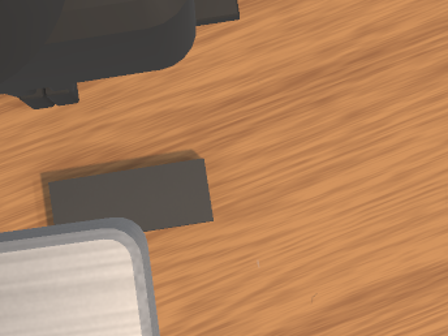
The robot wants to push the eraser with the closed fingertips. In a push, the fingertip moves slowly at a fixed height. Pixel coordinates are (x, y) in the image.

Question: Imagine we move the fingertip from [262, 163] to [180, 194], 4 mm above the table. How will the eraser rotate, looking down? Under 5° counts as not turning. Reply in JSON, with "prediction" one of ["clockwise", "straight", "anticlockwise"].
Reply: {"prediction": "straight"}
